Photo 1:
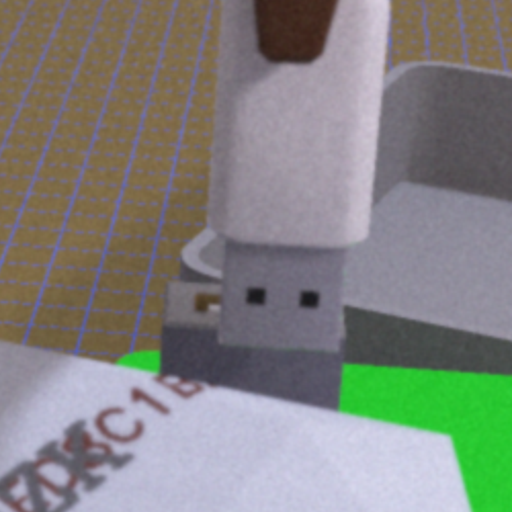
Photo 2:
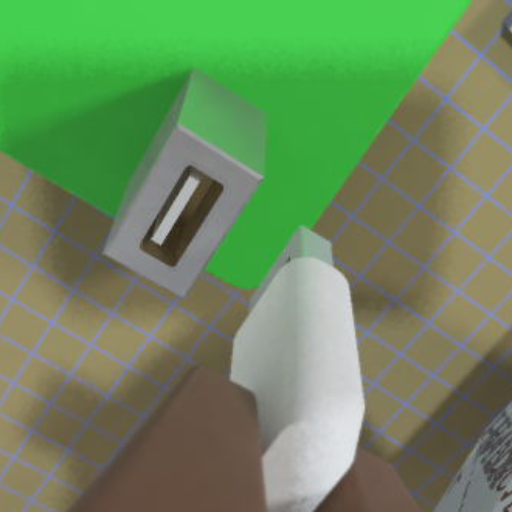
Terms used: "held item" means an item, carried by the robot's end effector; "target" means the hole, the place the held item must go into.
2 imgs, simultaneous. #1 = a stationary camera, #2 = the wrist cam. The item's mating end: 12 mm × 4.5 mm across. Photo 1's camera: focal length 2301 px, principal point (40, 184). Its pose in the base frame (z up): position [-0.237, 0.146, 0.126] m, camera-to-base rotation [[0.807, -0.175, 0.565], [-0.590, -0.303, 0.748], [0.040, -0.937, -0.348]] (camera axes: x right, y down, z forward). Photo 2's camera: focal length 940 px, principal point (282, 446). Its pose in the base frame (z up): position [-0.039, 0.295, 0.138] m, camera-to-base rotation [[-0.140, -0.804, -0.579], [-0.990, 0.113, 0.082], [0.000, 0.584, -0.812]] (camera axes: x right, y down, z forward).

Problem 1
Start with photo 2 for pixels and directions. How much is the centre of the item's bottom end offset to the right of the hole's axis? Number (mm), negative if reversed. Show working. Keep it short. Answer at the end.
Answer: Tip at (289, 271), hole at (180, 217)
Gap along the axis ≈ 2.5 mm
Pushed straight in, it lands at (289, 263)
Its miss has a component of 112.5 px to the right
Scale that way ≈ 8.12 px/mm
Offset = 112.5 / 8.12 = 13.9 mm
So: +13.9
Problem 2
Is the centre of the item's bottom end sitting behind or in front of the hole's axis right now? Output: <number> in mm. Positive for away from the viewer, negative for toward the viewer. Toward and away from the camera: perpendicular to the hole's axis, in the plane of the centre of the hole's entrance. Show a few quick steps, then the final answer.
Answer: Photo 2: tip at (289, 271), hole at (180, 217)
Photo 1: tip at (277, 340), hole at (253, 306)
Let g be the gap along the axis, d the offset away from photo 2's camera, and s the offset to the right in photo 2
s ≈ 13.9 mm
In photo 2 it looks 3.0 mm out along the axis: 0.39 g + 0.91 d - 0.14 s = 3.0
In photo 1 it looks -3.3 mm out along the axis: 0.92 g - 0.18 d - 0.35 s = -3.3
Solving: g = 2.6 mm, d = 4.3 mm
So: +4.3
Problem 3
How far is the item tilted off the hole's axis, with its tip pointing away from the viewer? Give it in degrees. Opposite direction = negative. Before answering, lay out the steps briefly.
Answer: If it were straight, the item would be seen about 25° from end-on
It's seen about 25° from end-on
Its tail end leans 25 - 25 = 0°
So: 0
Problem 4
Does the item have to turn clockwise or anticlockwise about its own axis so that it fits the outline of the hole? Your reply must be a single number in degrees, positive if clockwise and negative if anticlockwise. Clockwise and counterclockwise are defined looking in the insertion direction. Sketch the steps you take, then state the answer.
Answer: Across its tip, its midline runs from (273, 263) to (304, 280)
Matched to the hole, that would run from (274, 262) to (304, 281)
So it's rolled about 1° anticlockwise
So: +1
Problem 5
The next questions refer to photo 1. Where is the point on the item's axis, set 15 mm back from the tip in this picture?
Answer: (289, 202)
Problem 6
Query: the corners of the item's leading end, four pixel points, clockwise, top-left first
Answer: (218, 328), (336, 335), (338, 354), (218, 346)
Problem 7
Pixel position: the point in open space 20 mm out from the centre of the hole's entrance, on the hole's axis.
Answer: (267, 130)
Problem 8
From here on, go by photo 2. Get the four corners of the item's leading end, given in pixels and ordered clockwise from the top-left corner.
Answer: (300, 223), (331, 242), (279, 317), (248, 300)
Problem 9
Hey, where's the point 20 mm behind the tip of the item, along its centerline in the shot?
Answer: (290, 353)
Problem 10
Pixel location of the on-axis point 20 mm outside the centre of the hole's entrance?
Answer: (164, 291)
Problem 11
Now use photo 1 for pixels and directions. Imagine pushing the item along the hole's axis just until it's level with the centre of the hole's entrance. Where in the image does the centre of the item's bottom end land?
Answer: (275, 363)
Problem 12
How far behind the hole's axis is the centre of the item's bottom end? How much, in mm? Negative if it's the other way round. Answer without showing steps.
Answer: -14.2
